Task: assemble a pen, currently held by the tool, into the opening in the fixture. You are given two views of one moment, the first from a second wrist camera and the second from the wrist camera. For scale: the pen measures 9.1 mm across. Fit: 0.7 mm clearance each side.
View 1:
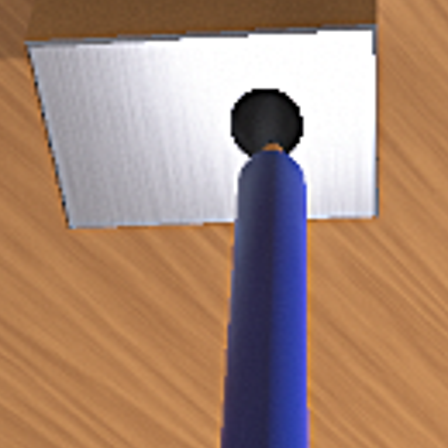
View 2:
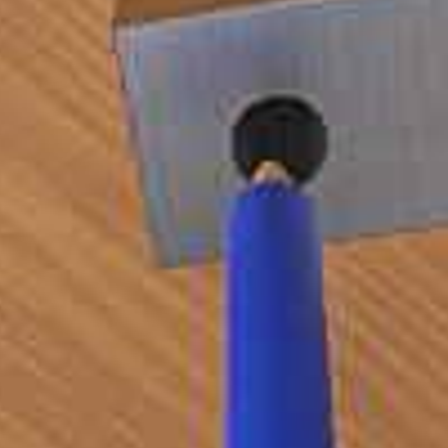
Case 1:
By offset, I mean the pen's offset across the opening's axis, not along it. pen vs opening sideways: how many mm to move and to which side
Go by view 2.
1.1 mm, right
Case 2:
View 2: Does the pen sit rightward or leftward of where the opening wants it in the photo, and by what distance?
Leftward, 1.1 mm
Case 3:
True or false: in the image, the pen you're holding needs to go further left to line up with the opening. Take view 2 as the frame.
False
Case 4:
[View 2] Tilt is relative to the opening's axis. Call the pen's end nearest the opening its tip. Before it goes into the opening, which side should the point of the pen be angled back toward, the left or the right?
It should be angled back toward the left.
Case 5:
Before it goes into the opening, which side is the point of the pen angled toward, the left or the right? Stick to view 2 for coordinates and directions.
It's angled toward the right.
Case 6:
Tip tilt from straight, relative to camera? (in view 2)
8° toward the camera.
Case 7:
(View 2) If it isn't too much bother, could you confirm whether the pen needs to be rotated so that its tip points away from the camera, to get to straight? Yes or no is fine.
Yes
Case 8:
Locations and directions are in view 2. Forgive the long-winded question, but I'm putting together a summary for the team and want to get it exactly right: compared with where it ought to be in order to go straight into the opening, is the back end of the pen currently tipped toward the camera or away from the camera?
Away
